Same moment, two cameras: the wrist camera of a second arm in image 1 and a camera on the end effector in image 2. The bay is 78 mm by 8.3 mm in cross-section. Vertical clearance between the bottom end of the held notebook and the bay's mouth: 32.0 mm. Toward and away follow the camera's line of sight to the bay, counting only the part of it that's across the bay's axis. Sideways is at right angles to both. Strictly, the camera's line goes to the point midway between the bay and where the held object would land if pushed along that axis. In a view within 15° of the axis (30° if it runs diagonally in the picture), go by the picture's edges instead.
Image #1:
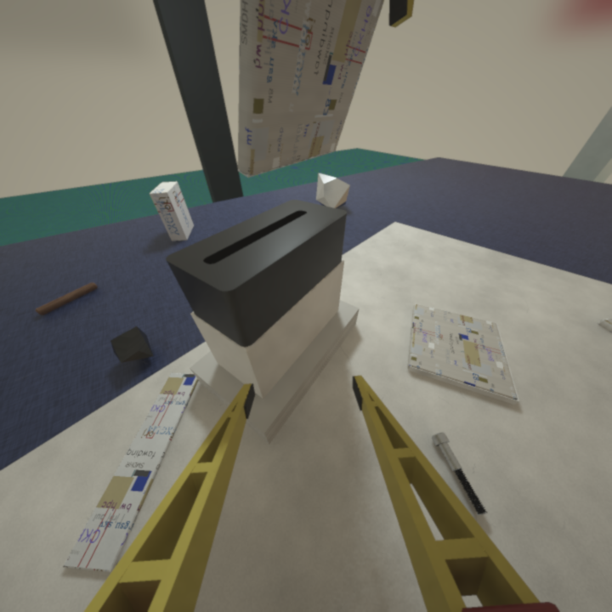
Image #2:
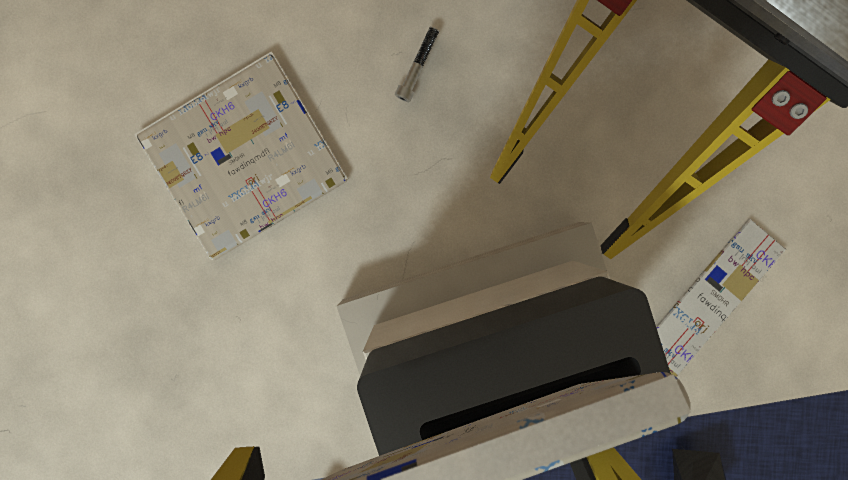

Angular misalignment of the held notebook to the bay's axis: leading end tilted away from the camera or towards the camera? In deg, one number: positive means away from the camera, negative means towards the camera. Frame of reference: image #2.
19

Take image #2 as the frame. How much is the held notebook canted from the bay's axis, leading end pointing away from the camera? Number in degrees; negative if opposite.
19

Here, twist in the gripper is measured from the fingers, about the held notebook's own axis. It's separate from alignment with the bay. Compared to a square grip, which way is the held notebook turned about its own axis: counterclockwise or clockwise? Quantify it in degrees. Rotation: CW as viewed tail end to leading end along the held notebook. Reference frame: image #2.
15° counterclockwise

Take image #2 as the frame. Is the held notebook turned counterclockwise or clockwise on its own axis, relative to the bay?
Counterclockwise

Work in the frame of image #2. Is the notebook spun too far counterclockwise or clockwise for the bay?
Counterclockwise
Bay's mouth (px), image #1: [263, 232]
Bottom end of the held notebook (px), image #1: [296, 159]
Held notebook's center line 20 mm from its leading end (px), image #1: [306, 109]
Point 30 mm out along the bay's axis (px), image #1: [254, 171]
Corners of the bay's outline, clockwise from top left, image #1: [201, 259], [298, 209], [308, 212], [212, 265]
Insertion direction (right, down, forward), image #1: [0.02, 0.73, 0.69]
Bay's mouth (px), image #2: [530, 401]
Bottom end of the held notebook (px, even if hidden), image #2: [465, 439]
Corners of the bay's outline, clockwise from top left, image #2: [418, 424], [634, 354], [641, 377], [426, 447]
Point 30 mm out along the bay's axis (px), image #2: [549, 435]
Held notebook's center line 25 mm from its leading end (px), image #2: [460, 447]
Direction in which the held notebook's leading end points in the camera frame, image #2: [0.12, 0.26, 0.96]
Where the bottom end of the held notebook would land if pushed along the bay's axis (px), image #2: [458, 403]
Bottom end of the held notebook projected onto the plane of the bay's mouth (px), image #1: [298, 221]

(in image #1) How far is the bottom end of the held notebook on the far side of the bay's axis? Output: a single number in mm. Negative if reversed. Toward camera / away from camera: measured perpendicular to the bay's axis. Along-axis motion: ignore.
13

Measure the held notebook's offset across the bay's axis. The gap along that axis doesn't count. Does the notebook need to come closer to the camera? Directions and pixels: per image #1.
Yes.
